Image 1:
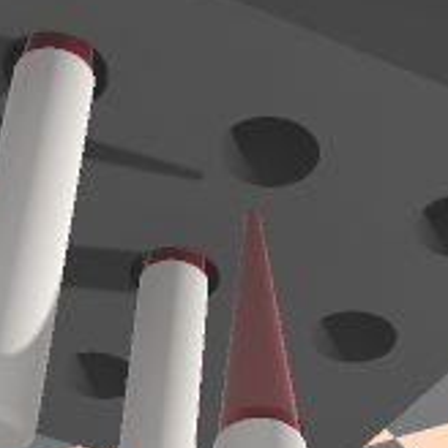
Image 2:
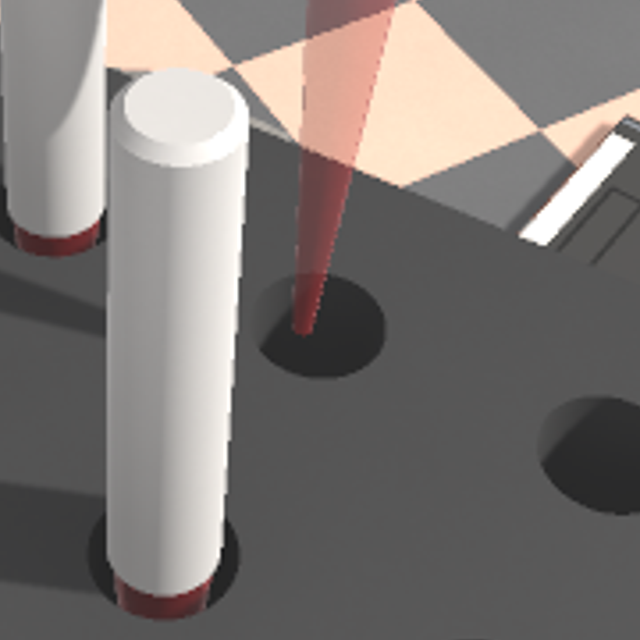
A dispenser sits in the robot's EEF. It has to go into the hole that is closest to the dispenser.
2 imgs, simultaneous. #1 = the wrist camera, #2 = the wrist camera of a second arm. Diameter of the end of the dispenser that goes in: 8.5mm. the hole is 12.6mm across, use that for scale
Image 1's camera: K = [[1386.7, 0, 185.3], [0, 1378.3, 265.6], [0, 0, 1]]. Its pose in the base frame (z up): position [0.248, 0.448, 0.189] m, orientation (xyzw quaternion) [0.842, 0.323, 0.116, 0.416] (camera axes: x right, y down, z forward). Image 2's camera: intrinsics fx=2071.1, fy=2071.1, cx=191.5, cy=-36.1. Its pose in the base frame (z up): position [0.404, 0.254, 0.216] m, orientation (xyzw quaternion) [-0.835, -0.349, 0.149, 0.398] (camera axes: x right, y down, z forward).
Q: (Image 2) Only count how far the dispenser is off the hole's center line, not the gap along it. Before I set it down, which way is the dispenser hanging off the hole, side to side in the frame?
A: Left
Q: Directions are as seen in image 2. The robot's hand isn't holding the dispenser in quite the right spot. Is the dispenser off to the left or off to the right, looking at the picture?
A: It's off to the left.
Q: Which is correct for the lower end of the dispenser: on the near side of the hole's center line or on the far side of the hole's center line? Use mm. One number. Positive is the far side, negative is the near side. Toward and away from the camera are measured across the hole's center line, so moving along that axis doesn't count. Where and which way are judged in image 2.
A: -5.5
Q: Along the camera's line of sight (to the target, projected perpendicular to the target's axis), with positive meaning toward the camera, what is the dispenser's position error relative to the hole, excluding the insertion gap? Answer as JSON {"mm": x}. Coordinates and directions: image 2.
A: {"mm": 5.5}
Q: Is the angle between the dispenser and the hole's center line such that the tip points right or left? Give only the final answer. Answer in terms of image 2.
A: Left
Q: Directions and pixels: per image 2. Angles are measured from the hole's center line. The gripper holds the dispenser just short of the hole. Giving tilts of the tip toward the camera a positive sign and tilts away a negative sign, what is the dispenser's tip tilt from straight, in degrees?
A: +14°
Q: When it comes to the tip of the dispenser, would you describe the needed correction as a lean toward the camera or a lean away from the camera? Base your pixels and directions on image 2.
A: Away
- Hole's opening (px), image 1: (268, 152)
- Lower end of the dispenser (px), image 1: (252, 214)
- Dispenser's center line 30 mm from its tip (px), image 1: (257, 373)
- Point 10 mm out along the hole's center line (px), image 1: (265, 213)
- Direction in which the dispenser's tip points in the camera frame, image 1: [0.02, -0.60, 0.80]
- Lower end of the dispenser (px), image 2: (302, 329)
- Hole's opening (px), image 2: (317, 324)
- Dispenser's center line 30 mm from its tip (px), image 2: (346, 26)
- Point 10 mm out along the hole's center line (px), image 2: (325, 250)
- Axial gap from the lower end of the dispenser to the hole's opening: 5.5 mm
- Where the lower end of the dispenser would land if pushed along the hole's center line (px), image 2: (298, 369)
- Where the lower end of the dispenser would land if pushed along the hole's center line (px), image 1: (254, 181)
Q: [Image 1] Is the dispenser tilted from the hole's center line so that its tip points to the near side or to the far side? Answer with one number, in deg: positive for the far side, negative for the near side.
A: 14
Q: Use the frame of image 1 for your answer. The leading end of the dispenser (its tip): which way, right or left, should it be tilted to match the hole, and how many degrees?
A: Right, 3°
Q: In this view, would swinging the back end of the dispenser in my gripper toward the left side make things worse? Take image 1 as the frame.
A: No
